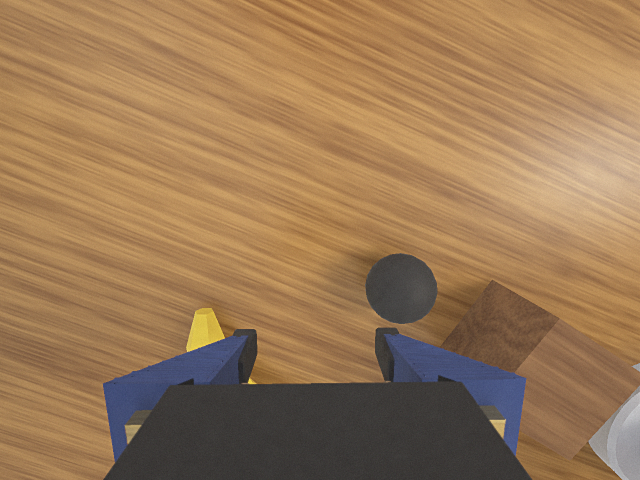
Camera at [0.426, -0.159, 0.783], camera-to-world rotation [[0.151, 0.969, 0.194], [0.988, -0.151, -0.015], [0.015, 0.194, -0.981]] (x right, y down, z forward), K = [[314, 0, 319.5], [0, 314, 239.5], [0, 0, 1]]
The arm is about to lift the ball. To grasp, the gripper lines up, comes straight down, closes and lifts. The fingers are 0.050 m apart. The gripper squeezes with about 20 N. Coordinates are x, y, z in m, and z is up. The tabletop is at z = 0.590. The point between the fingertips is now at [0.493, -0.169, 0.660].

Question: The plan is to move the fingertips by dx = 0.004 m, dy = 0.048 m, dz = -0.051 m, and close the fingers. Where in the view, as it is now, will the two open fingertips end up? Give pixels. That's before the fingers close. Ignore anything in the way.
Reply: [355, 291] and [440, 290]

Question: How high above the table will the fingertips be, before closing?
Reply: 0.020 m

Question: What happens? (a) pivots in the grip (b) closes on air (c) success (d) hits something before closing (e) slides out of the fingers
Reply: c

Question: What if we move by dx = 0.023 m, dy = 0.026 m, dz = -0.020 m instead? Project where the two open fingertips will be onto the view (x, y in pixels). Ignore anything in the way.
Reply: [324, 354] and [423, 353]

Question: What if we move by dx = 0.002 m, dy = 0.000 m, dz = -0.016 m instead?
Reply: [264, 328] and [369, 326]
